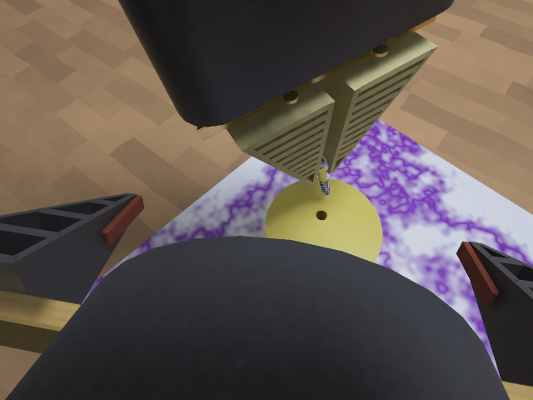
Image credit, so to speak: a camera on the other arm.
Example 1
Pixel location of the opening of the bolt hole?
[321, 215]
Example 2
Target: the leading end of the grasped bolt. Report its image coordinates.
[326, 191]
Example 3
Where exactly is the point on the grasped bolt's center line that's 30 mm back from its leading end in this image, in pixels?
[321, 167]
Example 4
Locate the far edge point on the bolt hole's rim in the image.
[322, 210]
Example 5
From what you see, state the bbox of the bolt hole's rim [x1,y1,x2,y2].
[316, 210, 326, 219]
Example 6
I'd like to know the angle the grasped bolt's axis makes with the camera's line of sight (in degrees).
25 degrees
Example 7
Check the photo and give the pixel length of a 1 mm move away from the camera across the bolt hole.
1.5
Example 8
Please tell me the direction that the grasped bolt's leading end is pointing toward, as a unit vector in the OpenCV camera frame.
[0.25, 0.39, 0.89]
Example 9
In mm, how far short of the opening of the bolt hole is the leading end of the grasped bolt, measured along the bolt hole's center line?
8.1 mm
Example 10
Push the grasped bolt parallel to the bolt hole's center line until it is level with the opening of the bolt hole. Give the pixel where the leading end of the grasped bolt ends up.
[324, 198]
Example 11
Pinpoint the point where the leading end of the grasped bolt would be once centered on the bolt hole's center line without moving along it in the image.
[323, 208]
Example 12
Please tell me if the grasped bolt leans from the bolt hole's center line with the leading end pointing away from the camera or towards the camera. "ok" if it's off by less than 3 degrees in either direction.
away
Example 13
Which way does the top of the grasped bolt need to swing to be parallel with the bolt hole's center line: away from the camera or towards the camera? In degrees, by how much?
away, 9 degrees
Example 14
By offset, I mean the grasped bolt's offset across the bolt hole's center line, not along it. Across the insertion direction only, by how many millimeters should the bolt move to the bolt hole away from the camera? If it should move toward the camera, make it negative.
-11.2 mm
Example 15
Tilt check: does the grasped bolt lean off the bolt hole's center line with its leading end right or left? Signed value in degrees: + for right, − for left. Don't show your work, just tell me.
11
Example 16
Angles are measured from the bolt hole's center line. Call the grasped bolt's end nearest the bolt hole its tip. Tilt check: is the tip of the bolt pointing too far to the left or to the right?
right
